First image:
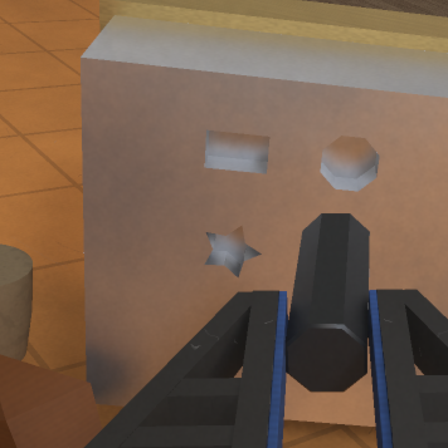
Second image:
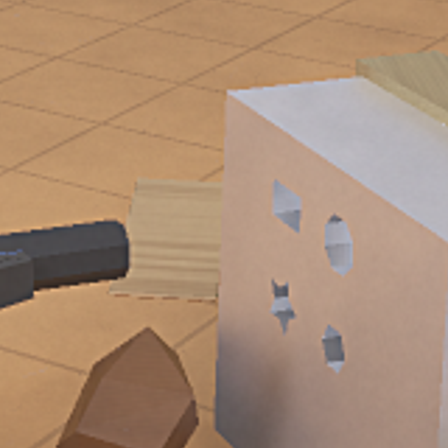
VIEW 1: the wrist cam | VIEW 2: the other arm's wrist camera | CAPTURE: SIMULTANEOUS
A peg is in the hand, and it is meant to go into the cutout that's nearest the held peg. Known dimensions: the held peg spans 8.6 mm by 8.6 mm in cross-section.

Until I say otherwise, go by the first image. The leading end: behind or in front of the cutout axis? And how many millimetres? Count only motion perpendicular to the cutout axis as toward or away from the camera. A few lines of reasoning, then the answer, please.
The first image: leading end at [336, 242], cutout at [349, 163]
The second image: leading end at [121, 248], cutout at [338, 245]
Let g be the gap along the axis, d the offset away from the first image's camera, and s the offset to the right in the first image
s ≈ -2.6 mm
In the first image it looks 9.9 mm out along the axis: 0.36 g + 0.93 d + 0.02 s = 9.9
In the second image it looks 33.6 mm out along the axis: 0.89 g + 0.12 d - 0.44 s = 33.6
Solving: g = 37.0 mm, d = -3.6 mm
So: in front, 3.6 mm
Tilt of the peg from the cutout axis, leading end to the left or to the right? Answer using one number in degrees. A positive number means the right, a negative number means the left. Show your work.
Leading end at [336, 242]
20 mm back along its center line: [329, 323]
If it were straight, that would be at [338, 321]
The difference has a component of 9.5 px to the left
At about 9.03 px/mm, that's 9.5 / 9.03 = 1.1 mm
Its rear end leans asin(1.1 / 20) = 3° that way, so its leading end points to the right
So: 3
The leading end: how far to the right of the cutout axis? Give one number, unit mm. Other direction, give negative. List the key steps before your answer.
Leading end at [336, 242], cutout at [349, 163]
Gap along the axis ≈ 37.1 mm
Pushed straight in, it lands at [333, 142]
Its miss has a component of 15.6 px to the left
Scale that way ≈ 6.12 px/mm
Offset = 15.6 / 6.12 = 2.5 mm
So: -2.5
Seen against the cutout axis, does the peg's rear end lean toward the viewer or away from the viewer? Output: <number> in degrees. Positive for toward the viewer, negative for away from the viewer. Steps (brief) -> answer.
If it were straight, the peg would be seen about 26° from end-on
It's seen about 27° from end-on
Its rear end leans 27 - 26 = 1° away from the viewer, so its leading end points toward the viewer
So: -1
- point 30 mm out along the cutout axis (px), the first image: [355, 244]
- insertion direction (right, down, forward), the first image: [-0.02, -0.50, 0.87]
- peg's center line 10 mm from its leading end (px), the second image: [61, 256]
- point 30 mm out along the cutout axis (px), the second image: [170, 269]
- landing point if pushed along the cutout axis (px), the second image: [330, 218]
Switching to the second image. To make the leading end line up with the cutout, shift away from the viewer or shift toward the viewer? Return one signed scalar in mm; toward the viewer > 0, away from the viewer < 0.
1.5
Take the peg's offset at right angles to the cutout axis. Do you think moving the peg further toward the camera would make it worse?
No
